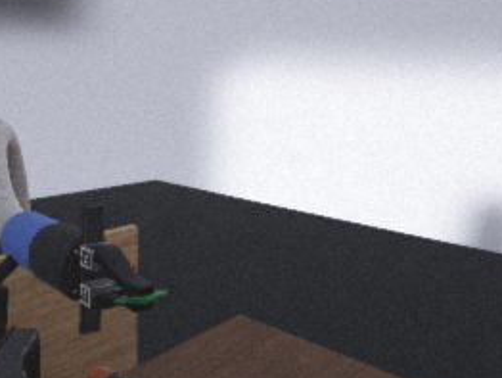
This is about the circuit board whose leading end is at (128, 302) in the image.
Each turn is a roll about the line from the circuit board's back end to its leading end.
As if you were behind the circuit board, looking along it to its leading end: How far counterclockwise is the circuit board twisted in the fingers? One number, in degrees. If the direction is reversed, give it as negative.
-13
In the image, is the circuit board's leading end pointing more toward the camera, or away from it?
Toward
